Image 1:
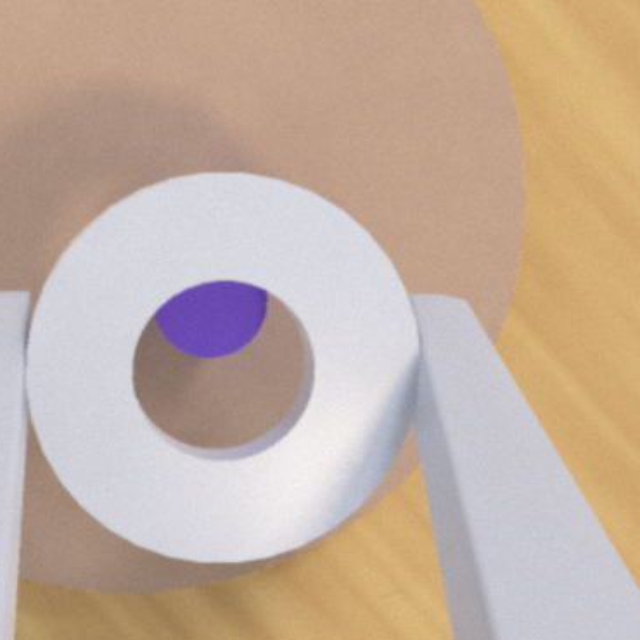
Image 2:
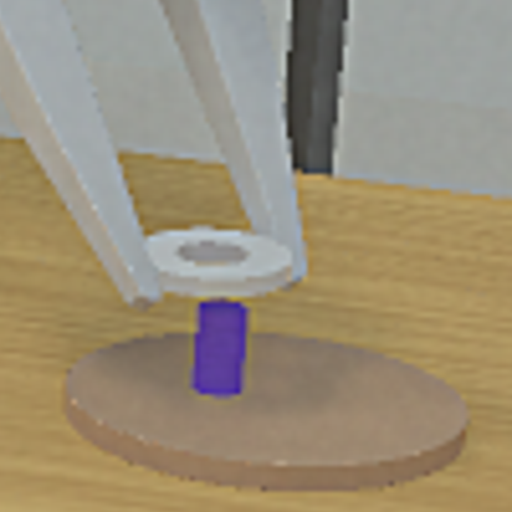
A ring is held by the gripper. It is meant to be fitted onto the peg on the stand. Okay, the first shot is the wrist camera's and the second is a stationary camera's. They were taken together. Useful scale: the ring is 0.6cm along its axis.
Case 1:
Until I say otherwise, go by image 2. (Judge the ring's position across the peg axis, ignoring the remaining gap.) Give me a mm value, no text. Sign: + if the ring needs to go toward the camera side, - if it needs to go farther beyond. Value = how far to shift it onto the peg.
5
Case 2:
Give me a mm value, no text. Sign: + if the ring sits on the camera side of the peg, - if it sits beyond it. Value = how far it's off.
-5
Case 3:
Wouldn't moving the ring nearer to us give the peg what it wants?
Yes
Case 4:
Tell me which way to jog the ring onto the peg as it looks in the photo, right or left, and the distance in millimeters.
Right, 4 millimeters
